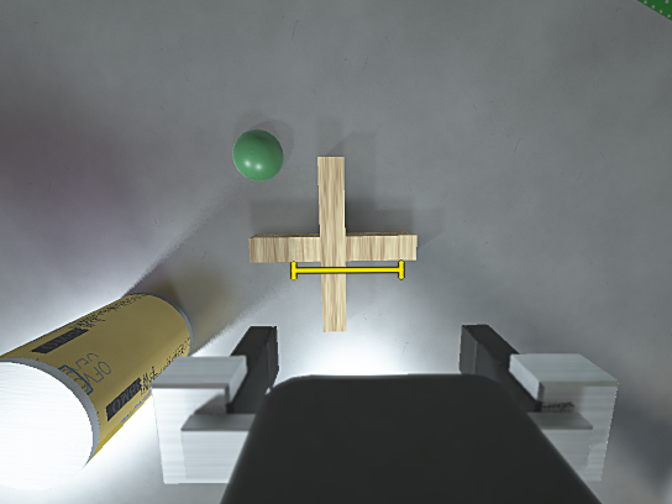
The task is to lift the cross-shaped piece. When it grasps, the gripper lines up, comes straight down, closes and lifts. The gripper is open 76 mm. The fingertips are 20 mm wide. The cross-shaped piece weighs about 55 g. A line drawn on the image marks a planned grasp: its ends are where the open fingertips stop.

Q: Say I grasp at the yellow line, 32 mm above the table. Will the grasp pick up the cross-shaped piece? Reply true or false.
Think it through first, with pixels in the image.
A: Open fingertips: (293, 270) and (401, 269)
Way in: clear.
Between the pads: nothing. They close 11 mm short of it.
Answer: false
